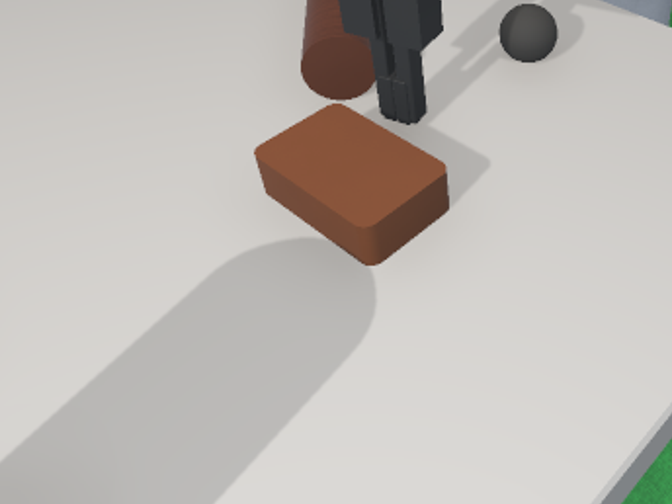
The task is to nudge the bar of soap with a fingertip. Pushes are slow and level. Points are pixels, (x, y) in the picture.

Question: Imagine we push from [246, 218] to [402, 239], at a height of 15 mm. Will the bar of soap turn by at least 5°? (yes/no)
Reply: yes
